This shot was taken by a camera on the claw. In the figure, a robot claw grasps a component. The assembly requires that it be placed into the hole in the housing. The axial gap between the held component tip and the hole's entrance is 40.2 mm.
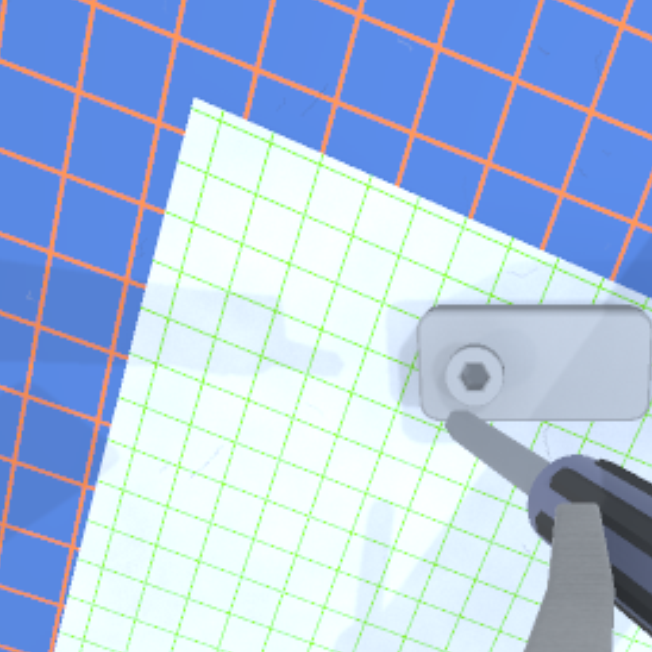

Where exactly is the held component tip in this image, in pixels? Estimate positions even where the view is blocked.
(459, 424)

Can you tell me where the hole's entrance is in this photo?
(474, 377)

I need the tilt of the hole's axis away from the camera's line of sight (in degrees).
10°

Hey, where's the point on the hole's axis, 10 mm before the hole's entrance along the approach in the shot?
(472, 383)

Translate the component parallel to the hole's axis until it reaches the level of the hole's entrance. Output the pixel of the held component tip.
(468, 394)

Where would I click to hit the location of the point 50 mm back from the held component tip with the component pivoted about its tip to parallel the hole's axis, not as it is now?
(443, 475)

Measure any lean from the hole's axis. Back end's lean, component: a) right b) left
a

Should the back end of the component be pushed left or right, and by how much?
Left, 21°

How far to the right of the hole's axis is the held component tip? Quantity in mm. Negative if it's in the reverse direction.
-2.0

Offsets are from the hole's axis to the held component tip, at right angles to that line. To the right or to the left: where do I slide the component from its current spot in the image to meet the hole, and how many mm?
To the right, 2.0 mm

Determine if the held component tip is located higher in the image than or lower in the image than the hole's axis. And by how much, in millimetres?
lower, 5.2 mm

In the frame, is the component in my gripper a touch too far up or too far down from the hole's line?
down

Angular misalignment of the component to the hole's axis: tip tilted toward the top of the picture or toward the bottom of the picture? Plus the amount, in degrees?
down, 1°
